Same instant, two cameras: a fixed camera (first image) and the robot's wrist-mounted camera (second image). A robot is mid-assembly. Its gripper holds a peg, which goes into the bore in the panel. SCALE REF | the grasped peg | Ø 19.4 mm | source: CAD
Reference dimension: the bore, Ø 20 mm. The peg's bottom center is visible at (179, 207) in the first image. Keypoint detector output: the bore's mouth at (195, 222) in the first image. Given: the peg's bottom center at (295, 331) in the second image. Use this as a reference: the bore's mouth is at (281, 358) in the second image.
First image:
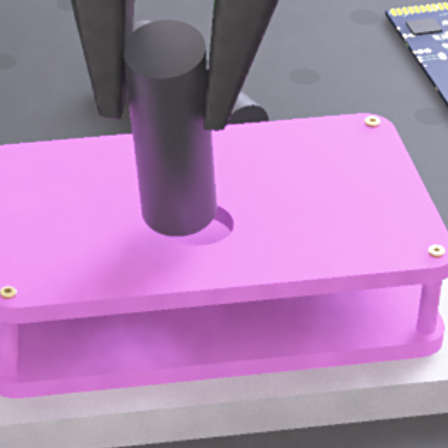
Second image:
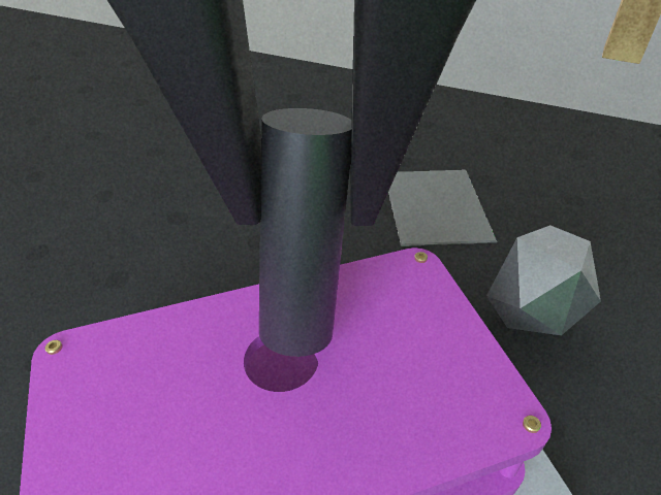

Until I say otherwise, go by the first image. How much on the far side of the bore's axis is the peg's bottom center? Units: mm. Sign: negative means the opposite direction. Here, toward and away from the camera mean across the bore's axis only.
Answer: -3.4
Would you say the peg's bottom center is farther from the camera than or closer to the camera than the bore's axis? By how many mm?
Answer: Closer, 3.4 mm
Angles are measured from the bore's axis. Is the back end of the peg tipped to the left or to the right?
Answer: left
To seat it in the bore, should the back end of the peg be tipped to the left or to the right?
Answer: right
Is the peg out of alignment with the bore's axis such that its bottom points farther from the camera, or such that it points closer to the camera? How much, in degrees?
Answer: Farther, 14°
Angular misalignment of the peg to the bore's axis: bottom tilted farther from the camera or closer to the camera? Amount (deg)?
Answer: Farther, 14°
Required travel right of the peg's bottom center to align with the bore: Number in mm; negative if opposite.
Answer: +4.3
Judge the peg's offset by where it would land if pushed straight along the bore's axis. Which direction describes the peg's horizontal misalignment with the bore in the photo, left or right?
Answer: Left
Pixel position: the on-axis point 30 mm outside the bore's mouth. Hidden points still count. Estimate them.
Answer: (200, 123)
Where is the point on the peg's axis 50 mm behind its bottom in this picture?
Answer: (165, 67)
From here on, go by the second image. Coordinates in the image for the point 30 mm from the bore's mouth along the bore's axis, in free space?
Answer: (273, 281)
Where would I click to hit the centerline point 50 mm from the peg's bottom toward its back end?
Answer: (306, 148)
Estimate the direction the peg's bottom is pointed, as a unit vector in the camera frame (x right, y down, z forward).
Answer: [-0.08, 0.87, 0.49]
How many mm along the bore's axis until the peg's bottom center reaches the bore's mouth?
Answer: 6.7 mm
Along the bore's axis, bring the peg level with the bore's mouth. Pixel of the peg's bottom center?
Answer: (296, 346)
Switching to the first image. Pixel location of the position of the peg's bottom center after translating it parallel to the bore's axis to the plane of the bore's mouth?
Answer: (178, 229)
